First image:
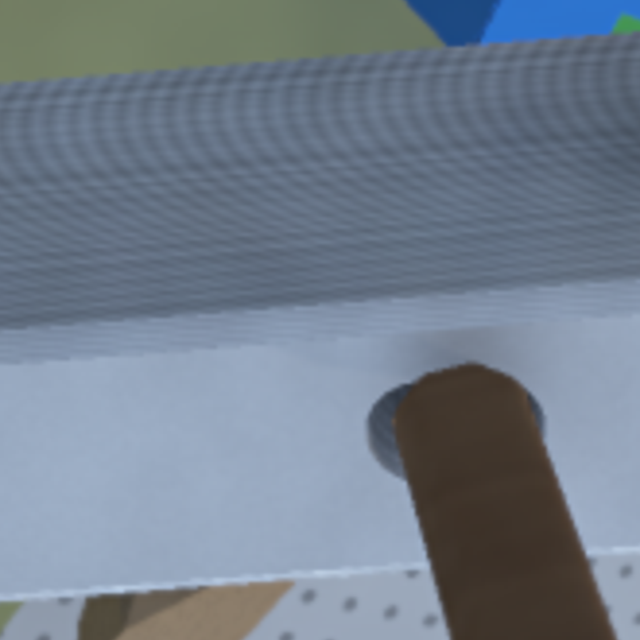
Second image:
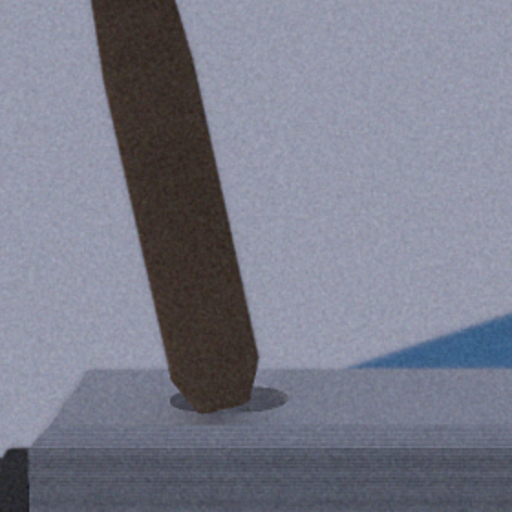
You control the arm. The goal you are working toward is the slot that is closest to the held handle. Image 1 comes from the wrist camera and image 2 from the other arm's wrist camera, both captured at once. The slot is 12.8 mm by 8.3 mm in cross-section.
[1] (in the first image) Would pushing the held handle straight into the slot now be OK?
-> No. Swing the held handle's rear end 11 deg left and 5 deg farther from the camera, pivoting on its leading end. Roll it 4 deg clockwise, as seen from its rear end. Shift the held handle 3.9 mm farther from the camera. Then push it straight in.
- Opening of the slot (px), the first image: (455, 430)
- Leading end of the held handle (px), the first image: (451, 386)
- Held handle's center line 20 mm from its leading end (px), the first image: (498, 531)
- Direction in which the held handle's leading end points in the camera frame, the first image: [-0.21, -0.27, 0.94]
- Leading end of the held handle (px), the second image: (223, 404)
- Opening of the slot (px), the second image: (229, 399)
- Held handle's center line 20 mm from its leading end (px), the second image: (182, 221)
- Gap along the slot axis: 0.7 mm
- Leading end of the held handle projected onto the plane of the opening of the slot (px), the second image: (223, 411)
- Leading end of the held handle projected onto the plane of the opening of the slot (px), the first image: (452, 381)

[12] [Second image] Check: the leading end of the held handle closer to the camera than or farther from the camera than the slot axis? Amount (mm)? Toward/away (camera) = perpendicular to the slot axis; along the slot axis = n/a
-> 3.9 mm closer

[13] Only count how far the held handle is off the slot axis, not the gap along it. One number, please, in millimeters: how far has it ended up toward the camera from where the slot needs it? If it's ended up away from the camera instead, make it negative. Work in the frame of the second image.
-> +3.9 mm
